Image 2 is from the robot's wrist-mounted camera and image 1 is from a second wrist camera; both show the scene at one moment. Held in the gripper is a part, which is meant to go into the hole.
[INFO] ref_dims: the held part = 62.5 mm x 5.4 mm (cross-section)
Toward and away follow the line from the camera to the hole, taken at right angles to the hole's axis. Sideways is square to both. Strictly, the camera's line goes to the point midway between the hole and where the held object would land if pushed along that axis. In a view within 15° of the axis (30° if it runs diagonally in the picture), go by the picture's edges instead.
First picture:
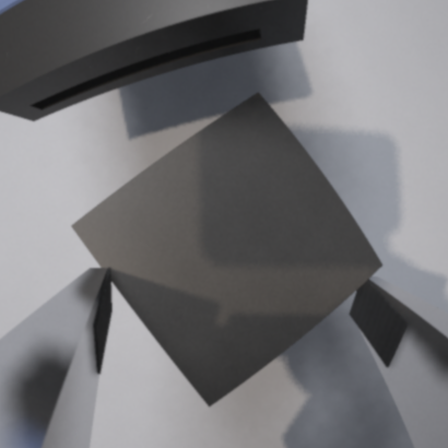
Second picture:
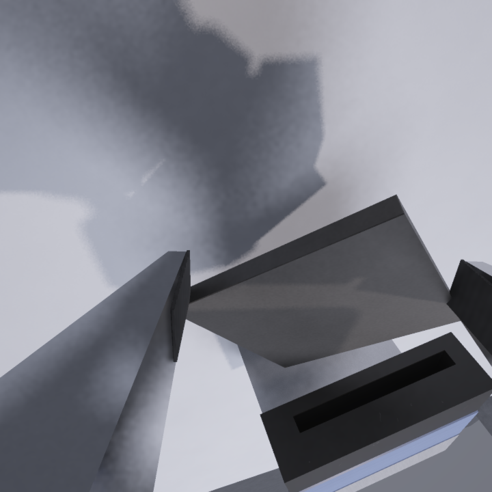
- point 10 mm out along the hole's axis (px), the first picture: [144, 102]
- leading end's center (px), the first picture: [167, 155]
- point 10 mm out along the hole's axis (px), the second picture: [377, 379]
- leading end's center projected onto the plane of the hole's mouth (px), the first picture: [151, 79]
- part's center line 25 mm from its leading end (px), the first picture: [225, 230]
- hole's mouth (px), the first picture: [137, 67]
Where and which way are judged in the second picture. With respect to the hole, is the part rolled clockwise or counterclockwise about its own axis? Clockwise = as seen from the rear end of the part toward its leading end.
clockwise
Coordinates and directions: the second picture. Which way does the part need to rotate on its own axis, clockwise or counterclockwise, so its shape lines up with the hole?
counterclockwise
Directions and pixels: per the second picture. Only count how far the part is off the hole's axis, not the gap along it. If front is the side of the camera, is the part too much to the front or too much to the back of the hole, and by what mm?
Too much to the back, 7.4 mm.
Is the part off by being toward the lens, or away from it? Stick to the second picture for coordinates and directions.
Away from the lens, 7.4 mm.
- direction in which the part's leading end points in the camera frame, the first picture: [-0.60, -0.80, 0.01]
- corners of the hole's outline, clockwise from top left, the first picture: [29, 105], [260, 28], [261, 39], [42, 110]
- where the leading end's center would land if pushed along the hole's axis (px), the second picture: [359, 366]
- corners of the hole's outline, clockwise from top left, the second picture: [292, 416], [444, 349], [456, 364], [299, 433]
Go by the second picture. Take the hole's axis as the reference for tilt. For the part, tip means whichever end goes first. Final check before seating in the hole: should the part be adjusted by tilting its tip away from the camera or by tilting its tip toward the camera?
It should be adjusted by tilting its tip 15° toward the camera.
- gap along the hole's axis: 22.5 mm
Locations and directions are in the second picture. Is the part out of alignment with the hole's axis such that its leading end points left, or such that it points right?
right
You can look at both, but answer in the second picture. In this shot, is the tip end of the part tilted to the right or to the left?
It's tilted to the right.
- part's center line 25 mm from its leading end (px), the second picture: [331, 313]
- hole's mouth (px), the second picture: [374, 390]
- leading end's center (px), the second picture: [362, 339]
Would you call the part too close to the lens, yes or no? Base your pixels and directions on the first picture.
No
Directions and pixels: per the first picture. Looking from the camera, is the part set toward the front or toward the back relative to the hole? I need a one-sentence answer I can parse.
It is set toward the back.
